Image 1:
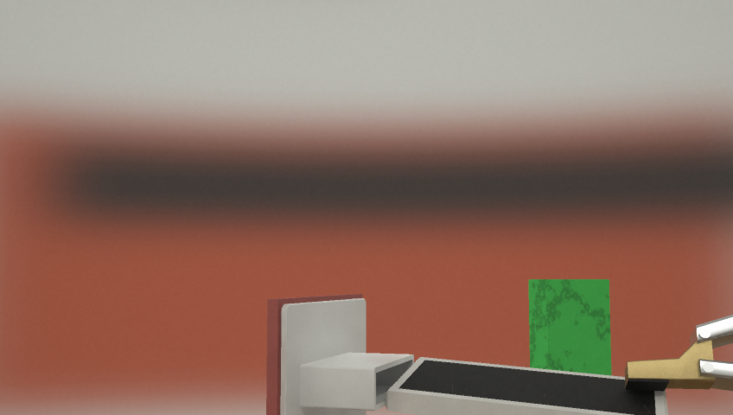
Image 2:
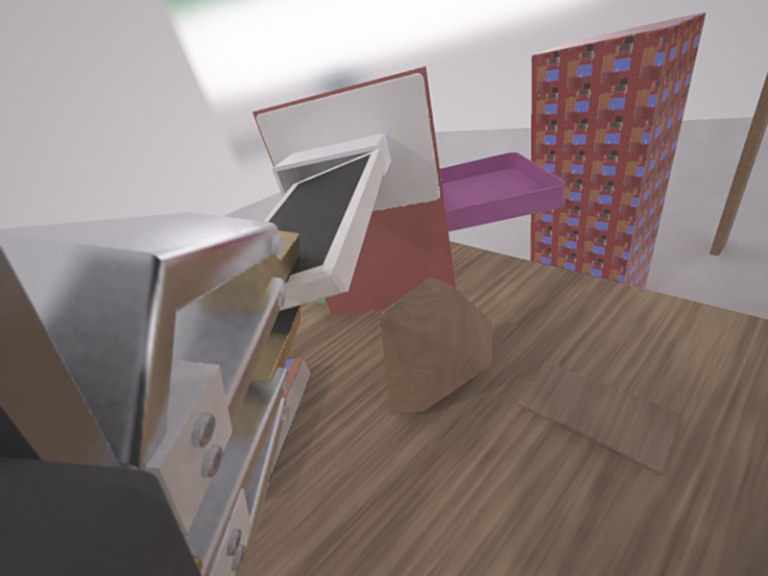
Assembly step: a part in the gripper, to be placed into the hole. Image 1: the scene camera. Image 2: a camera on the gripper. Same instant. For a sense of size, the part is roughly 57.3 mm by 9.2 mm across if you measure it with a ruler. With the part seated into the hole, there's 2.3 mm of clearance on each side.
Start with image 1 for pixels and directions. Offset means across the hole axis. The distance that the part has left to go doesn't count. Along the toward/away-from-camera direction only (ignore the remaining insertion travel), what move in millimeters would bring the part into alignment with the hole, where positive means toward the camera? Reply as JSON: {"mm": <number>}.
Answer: {"mm": 7.2}
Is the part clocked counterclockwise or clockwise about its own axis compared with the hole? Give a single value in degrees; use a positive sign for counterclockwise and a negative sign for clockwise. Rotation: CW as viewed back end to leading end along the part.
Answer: 10
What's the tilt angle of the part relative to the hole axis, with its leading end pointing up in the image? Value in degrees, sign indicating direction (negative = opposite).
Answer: 4
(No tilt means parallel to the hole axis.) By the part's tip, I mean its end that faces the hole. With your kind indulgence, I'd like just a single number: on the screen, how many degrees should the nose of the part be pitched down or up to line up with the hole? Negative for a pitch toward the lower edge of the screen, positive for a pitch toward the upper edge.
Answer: -4°
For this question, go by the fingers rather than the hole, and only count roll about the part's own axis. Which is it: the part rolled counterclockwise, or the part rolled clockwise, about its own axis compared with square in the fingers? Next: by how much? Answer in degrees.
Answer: Counterclockwise, 30 degrees
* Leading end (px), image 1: (402, 381)
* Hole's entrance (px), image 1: (395, 380)
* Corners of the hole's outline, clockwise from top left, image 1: (376, 372), (412, 359), (412, 386), (376, 404)
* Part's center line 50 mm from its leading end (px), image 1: (506, 393)
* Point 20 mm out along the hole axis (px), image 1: (437, 382)
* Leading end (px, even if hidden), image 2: (338, 173)
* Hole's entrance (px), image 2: (327, 172)
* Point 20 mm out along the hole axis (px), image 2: (318, 183)
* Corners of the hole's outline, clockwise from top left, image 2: (276, 171), (374, 150), (380, 174), (284, 193)
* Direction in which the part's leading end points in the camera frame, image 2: [0.10, -0.61, 0.78]
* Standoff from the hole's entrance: 1.1 mm
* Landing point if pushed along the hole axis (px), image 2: (339, 173)
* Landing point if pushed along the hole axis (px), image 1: (400, 381)
